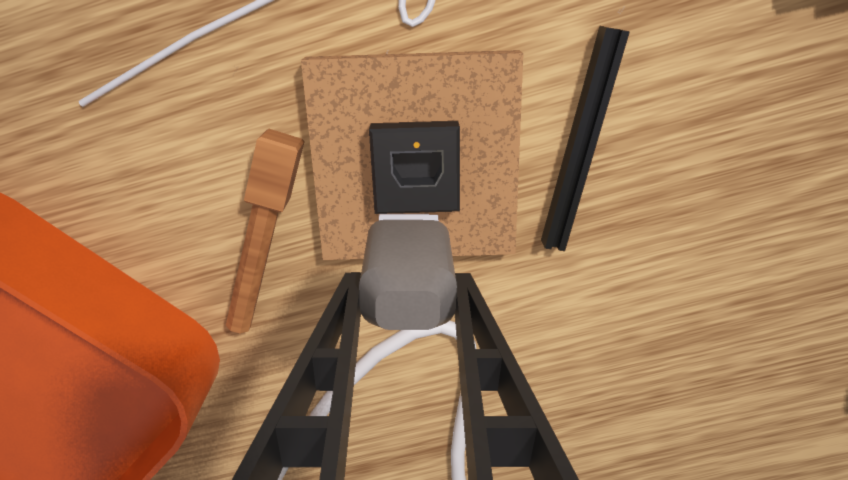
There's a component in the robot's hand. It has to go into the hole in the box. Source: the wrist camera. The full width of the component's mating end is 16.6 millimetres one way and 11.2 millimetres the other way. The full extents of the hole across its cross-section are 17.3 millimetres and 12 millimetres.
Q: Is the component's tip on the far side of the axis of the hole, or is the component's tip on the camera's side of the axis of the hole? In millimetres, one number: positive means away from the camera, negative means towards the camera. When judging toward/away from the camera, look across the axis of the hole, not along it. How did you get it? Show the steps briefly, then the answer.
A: Tip at (408, 232), hole at (417, 169)
Gap along the axis ≈ 43.4 mm
Pushed straight in, it lands at (410, 184)
Its miss has a component of 15.0 px away from the camera
Scale that way ≈ 2.69 px/mm
Offset = 15.0 / 2.69 = 5.6 mm
Answer: 5.6

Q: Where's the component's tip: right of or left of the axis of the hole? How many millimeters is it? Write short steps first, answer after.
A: Tip at (408, 232), hole at (417, 169)
Gap along the axis ≈ 43.4 mm
Pushed straight in, it lands at (410, 184)
Its miss has a component of 7.1 px left
Scale that way ≈ 2.81 px/mm
Offset = 7.1 / 2.81 = 2.5 mm
Answer: Left, 2.5 mm
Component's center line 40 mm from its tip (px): (407, 302)
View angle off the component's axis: 23 deg
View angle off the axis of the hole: 17 deg
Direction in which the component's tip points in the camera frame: [-0.02, -0.41, 0.91]
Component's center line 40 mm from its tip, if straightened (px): (406, 302)
